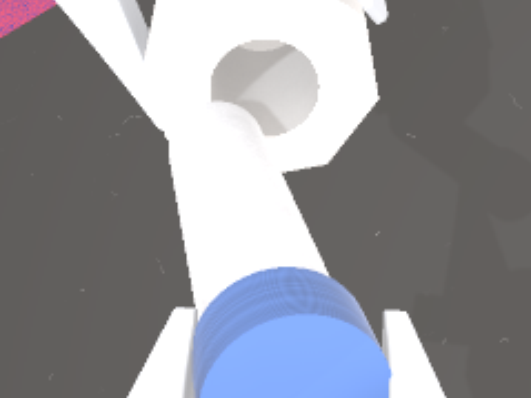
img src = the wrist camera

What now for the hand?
Tilt the gripped vial's rear end 7.0 degrees left and 11.1 degrees away from the camera, pivoting on its leading end. Move the gripped vial 10.0 mm right and 12.1 mm towards the camera. Then slide it straight in.
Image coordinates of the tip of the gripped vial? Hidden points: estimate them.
(216, 145)
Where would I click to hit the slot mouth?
(264, 89)
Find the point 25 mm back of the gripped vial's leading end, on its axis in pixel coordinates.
(229, 188)
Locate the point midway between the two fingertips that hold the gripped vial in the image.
(290, 335)
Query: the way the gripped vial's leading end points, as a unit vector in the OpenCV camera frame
[-0.17, -0.25, 0.95]
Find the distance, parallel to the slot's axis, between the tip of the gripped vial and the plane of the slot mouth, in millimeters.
2.2 mm
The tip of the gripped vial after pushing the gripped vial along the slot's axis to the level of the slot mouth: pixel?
(216, 140)
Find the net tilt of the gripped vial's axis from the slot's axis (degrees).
13.1
